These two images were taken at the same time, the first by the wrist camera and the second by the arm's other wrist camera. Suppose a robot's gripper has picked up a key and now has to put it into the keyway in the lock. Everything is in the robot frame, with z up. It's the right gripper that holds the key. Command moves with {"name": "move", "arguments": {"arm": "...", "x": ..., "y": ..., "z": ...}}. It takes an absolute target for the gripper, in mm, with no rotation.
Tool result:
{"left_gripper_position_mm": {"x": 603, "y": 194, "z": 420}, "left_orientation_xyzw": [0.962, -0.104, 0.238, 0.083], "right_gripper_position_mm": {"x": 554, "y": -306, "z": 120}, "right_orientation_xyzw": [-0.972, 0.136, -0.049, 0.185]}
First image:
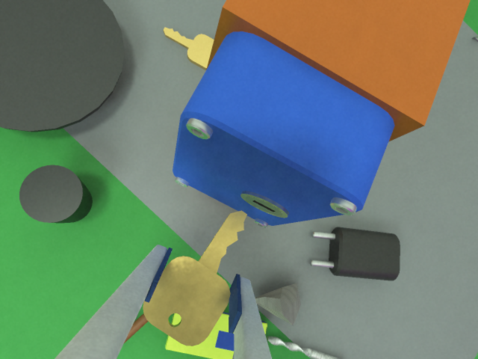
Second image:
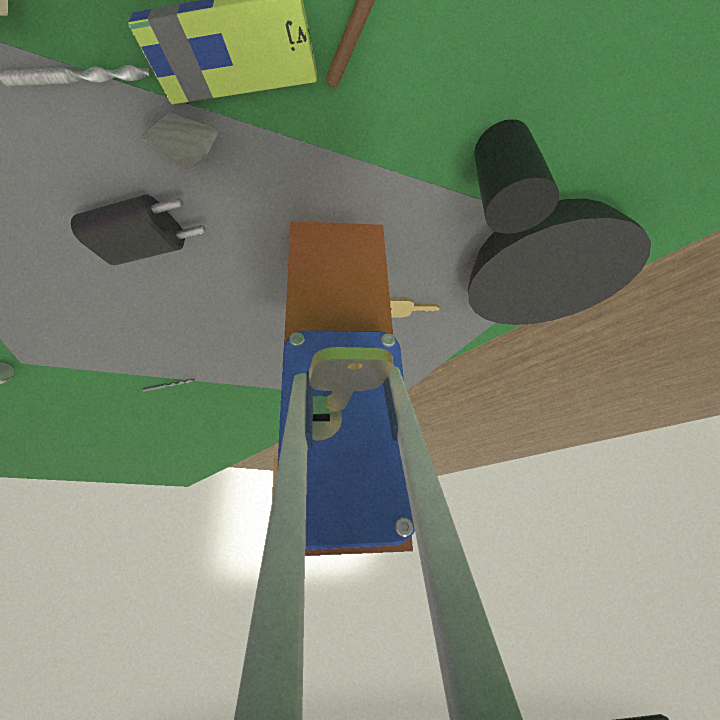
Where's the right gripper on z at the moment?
120 mm
